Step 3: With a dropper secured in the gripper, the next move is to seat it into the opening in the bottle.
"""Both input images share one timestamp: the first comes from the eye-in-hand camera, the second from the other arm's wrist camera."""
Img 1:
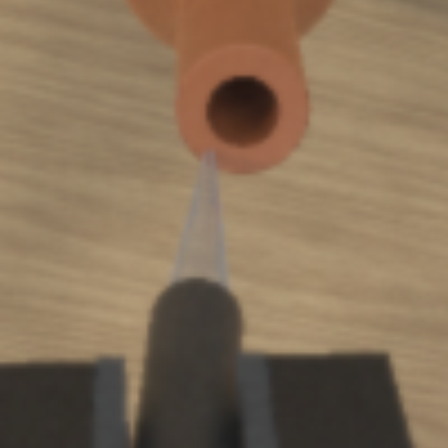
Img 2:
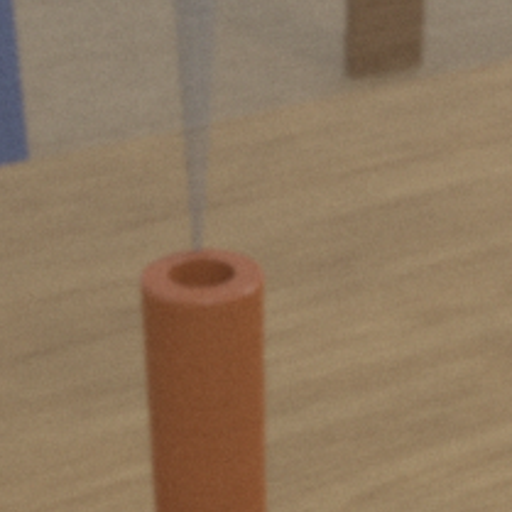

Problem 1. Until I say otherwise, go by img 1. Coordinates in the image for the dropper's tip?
(209, 155)
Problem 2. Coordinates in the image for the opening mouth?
(242, 111)
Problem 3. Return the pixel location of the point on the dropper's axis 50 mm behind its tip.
(194, 346)
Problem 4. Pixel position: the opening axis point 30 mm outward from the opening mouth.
(250, 211)
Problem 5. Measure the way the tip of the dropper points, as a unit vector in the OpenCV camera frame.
[0.02, -0.45, 0.89]
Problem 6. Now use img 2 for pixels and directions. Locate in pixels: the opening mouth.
(201, 273)
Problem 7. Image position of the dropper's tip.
(197, 250)
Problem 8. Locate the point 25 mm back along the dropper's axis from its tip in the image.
(196, 48)
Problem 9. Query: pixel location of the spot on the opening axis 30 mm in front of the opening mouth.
(192, 20)
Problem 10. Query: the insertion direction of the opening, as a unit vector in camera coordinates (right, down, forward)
[0.05, 0.86, 0.51]
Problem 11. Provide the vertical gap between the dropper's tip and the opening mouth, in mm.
0.2 mm
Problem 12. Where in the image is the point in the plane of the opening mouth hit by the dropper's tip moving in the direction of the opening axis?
(197, 252)
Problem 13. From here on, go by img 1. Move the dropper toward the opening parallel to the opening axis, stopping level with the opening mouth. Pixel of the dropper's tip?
(209, 154)
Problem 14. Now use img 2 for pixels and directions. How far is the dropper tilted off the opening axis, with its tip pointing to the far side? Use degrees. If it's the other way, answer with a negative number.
-1
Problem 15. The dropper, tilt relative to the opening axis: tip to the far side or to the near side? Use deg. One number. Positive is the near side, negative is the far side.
1
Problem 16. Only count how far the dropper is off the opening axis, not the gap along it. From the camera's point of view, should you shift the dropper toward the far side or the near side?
The near side
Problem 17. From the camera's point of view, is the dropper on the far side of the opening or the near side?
The far side
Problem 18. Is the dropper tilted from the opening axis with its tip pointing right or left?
left
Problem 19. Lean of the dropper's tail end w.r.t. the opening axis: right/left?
right
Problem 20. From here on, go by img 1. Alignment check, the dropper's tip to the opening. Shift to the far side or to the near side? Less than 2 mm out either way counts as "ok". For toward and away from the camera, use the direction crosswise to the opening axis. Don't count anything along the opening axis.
near side
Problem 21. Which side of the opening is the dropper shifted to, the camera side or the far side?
The far side, 4.8 mm.
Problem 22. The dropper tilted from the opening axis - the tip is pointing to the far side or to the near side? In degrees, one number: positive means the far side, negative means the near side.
1
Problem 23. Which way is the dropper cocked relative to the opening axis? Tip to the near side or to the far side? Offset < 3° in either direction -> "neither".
neither
